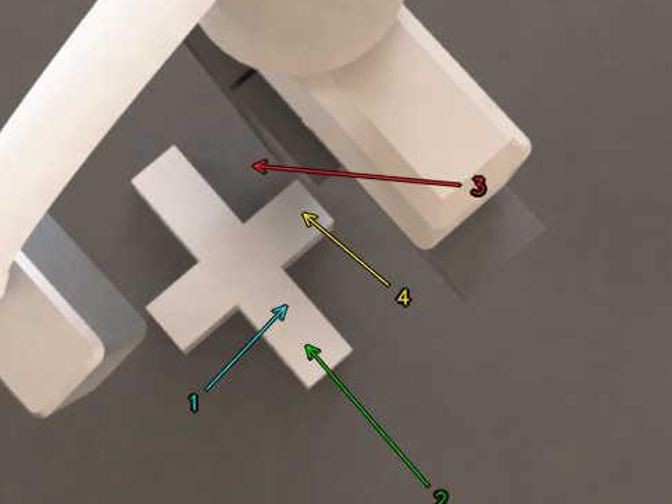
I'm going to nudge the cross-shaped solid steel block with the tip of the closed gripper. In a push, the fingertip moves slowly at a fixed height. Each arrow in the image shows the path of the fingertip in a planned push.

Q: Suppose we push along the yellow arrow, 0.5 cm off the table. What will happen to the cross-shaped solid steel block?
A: It slides, and turns counterclockwise by about 20° (seen from above).
